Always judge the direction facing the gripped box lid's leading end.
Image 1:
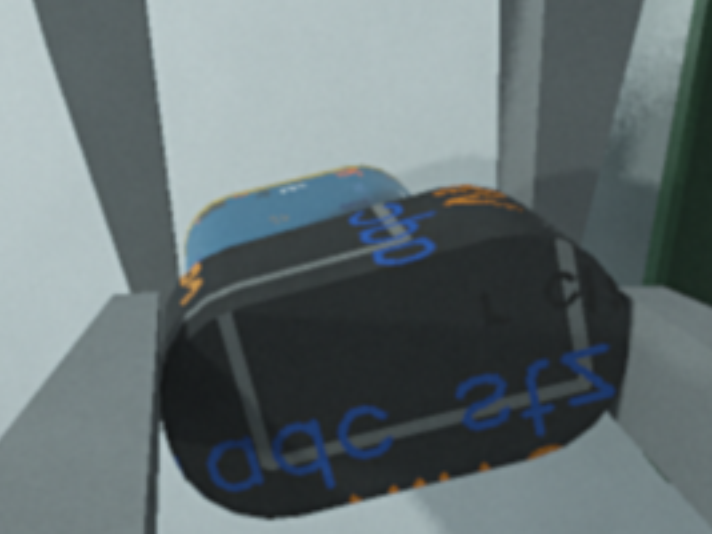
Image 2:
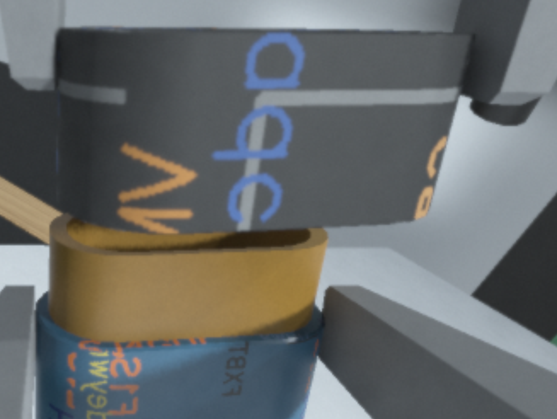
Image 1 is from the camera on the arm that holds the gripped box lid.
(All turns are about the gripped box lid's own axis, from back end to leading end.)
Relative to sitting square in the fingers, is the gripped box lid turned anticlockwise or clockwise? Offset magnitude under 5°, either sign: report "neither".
clockwise
